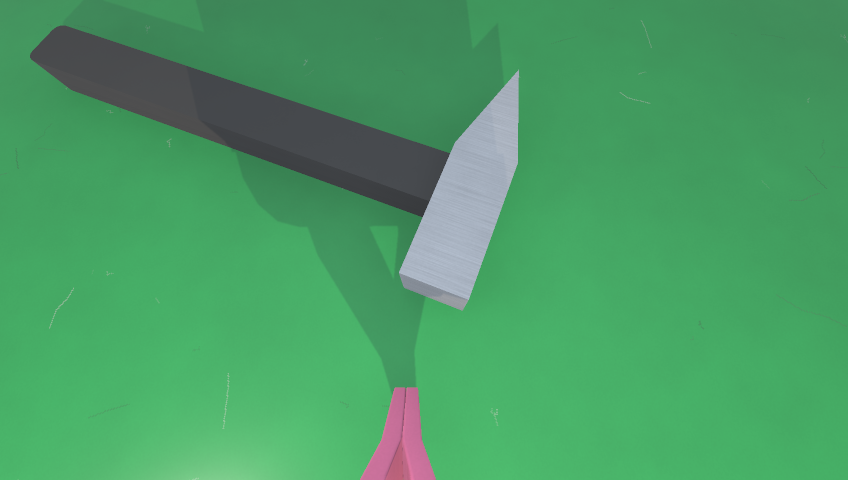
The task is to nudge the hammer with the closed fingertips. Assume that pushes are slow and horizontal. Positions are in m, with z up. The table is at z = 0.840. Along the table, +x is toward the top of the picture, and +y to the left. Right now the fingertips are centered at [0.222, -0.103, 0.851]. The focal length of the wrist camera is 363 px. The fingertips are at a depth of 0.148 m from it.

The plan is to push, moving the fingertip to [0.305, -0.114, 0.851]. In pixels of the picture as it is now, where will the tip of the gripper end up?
[432, 220]

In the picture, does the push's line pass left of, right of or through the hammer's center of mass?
Through it

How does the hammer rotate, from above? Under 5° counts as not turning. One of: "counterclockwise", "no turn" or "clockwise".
no turn

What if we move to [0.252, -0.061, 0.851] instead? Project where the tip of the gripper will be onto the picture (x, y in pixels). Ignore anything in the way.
[312, 334]
